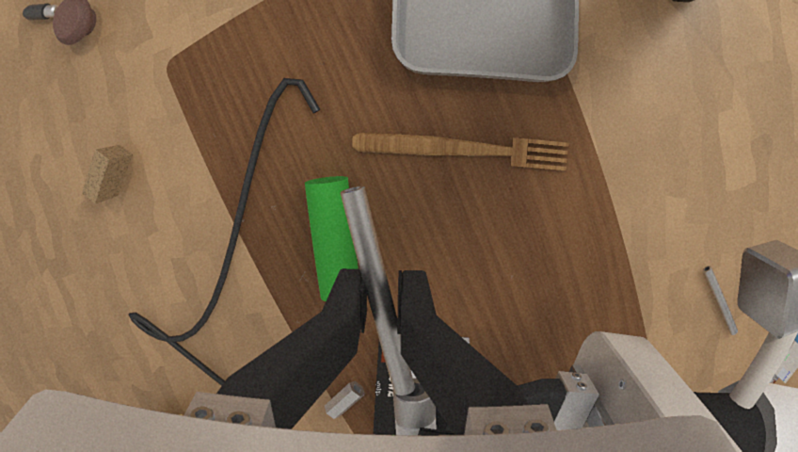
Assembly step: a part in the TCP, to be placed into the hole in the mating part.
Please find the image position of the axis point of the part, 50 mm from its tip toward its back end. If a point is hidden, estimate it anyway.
(370, 262)
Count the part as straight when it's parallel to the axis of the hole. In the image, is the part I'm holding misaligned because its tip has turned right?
Yes
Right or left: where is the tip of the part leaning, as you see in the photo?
right
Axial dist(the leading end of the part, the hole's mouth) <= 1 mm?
yes
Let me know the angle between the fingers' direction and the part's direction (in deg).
97 degrees
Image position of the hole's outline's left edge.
(402, 390)
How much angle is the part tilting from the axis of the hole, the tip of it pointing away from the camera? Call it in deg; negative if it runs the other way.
-2
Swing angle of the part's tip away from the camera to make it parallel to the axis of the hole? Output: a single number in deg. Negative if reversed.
2
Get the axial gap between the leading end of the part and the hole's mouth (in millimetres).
0.8 mm
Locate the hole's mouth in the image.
(413, 389)
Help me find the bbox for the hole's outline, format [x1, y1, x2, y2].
[402, 382, 425, 396]
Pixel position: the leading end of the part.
(404, 388)
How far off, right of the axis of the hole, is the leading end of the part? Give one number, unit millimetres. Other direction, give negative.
-3.4
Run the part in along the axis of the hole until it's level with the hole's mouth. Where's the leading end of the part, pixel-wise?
(404, 390)
